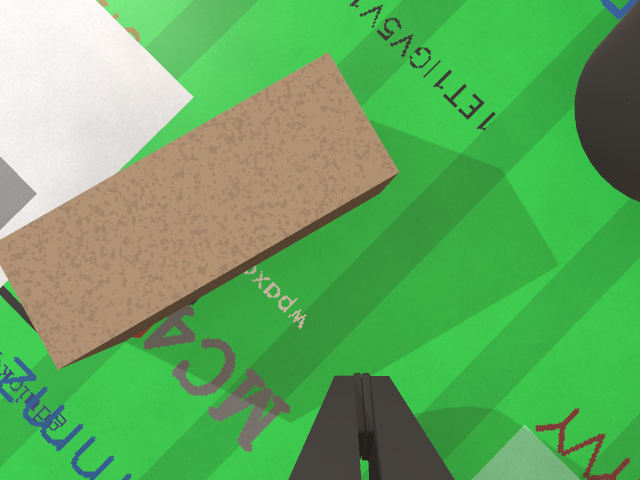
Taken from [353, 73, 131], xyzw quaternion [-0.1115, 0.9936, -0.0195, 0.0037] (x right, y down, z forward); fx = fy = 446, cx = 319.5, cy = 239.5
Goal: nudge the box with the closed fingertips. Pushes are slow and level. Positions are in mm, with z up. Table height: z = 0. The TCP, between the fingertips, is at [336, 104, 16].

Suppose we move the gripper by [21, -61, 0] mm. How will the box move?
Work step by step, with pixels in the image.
The push goes from [359, 389] to [332, 140].
In the image, it goes mostly up.
The center of mass is at [212, 215].
The push's line passes right of the center of mass.
Pushing up, right of the center of mass, turns it counterclockwise.
Answer: It slides, and turns counterclockwise by about 25° (seen from above).
